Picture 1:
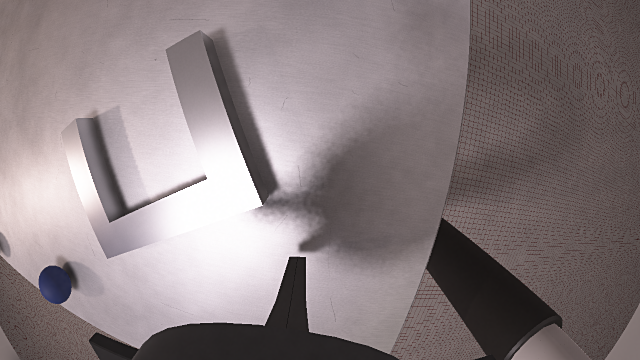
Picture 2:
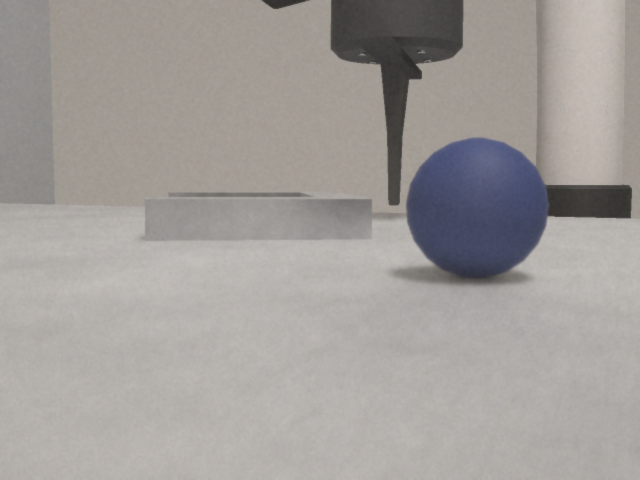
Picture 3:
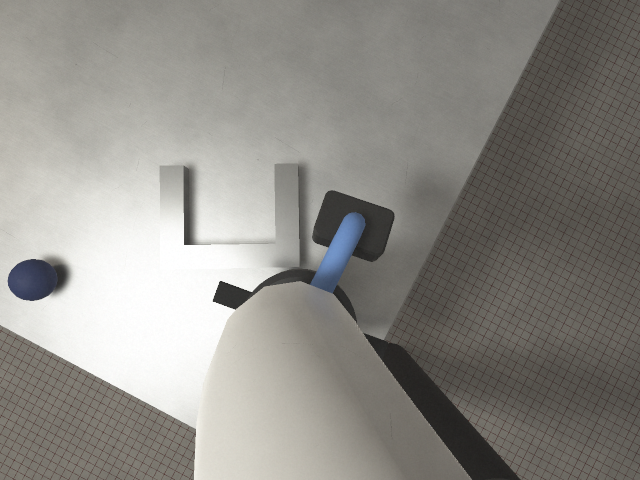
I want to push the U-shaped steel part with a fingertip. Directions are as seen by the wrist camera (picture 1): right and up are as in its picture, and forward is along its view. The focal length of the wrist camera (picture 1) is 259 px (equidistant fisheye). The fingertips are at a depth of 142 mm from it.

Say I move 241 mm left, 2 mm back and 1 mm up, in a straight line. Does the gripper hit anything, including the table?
Yes
